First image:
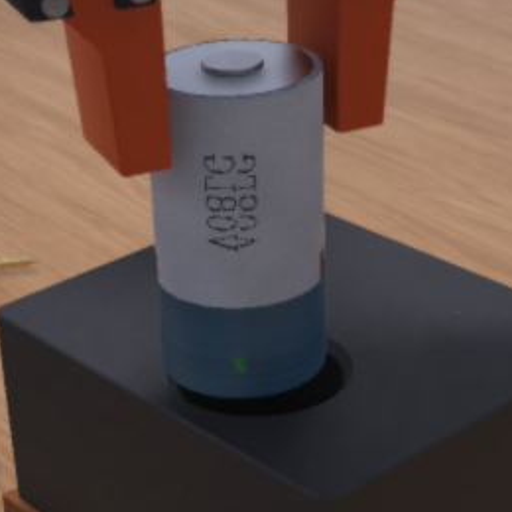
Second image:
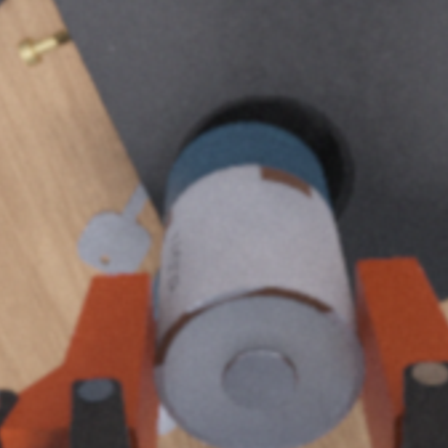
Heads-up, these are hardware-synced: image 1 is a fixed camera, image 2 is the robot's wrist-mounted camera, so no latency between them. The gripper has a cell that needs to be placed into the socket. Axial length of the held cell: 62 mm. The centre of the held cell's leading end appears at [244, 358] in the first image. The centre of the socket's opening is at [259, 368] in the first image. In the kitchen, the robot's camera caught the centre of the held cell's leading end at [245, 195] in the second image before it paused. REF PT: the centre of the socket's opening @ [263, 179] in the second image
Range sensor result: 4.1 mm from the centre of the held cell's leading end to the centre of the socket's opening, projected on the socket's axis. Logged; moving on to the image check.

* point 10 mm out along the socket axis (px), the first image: [258, 325]
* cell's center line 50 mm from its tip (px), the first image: [234, 123]
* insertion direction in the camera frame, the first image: [0.06, 0.85, 0.53]
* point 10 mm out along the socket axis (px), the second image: [265, 202]
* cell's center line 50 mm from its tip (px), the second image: [256, 335]
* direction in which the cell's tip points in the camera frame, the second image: [0.00, -0.51, 0.86]
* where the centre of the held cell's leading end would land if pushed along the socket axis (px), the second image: [245, 186]
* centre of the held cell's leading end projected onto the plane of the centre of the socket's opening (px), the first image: [244, 375]
